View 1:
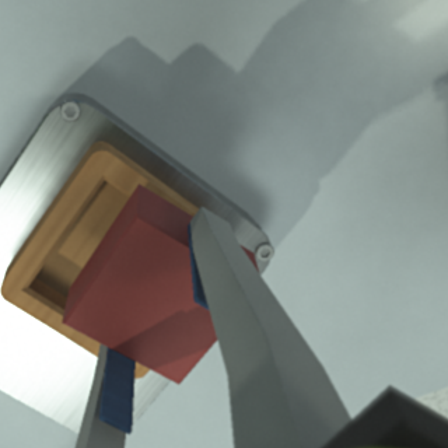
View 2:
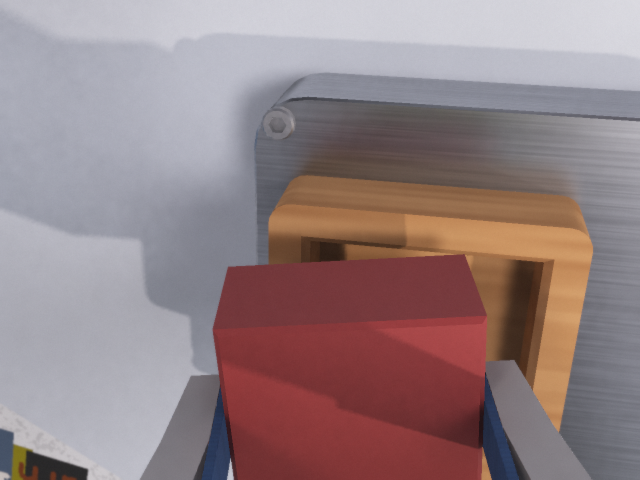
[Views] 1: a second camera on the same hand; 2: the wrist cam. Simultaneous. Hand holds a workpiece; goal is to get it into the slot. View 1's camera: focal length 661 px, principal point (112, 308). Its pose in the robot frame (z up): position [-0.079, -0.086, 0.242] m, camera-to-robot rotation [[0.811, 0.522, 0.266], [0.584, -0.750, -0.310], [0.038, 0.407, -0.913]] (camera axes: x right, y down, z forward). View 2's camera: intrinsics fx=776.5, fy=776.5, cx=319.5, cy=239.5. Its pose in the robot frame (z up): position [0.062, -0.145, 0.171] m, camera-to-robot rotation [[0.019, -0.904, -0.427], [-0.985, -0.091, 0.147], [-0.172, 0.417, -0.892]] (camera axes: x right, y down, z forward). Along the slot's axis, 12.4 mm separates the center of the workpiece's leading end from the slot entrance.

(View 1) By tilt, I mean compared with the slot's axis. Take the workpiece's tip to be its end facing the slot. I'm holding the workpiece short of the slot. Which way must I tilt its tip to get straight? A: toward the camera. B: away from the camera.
B

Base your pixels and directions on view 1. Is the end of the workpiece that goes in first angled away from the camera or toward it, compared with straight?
toward

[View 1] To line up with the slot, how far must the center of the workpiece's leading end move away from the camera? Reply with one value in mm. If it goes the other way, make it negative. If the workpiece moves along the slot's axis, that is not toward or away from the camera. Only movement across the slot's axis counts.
3

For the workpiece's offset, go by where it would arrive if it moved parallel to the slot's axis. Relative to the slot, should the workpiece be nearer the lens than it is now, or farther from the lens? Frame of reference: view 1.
Farther

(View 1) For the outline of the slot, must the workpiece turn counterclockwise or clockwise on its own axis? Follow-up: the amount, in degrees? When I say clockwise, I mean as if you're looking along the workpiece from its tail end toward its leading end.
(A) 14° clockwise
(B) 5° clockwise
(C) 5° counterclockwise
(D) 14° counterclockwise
B

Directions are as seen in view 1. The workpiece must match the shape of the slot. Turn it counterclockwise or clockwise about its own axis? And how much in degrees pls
clockwise, 5°

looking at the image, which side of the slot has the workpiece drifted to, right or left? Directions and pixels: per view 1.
right
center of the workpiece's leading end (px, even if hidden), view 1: (159, 269)
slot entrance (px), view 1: (120, 273)
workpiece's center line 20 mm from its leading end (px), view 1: (159, 302)
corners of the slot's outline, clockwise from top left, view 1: (104, 181), (214, 258), (134, 355), (27, 288)
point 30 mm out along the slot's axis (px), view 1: (125, 310)
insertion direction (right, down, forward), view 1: [-0.04, -0.41, 0.91]
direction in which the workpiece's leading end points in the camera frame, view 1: [0.06, -0.53, 0.85]
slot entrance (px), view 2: (415, 353)
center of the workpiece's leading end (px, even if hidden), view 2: (350, 356)
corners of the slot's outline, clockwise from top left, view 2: (308, 244), (544, 266), (514, 454), (306, 427)
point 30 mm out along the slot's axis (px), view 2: (404, 452)
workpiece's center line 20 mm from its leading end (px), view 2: (354, 426)
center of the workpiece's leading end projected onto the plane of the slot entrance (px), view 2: (359, 322)
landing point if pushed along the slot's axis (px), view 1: (155, 255)
